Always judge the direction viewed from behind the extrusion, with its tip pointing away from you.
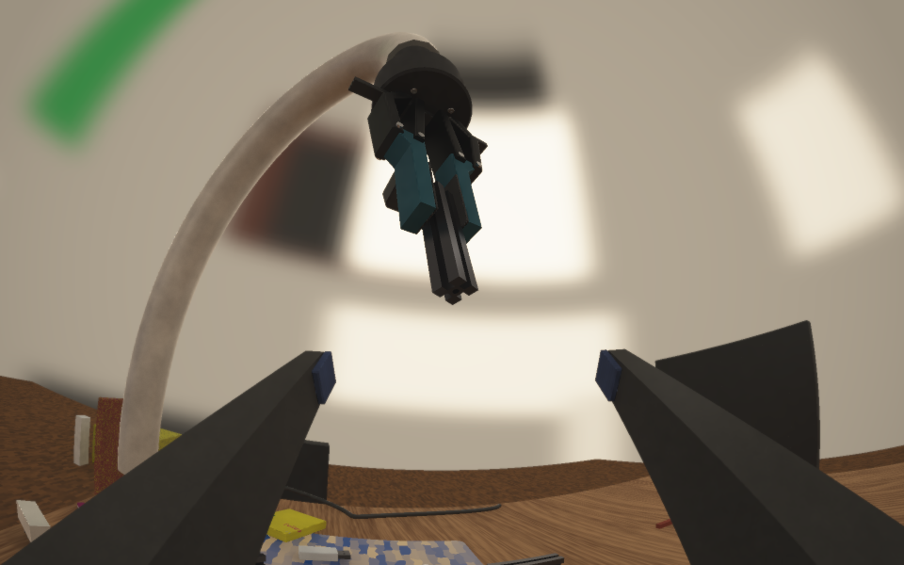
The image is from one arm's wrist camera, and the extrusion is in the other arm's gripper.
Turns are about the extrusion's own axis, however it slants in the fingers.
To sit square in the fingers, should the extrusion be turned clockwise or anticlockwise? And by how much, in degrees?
18 degrees clockwise
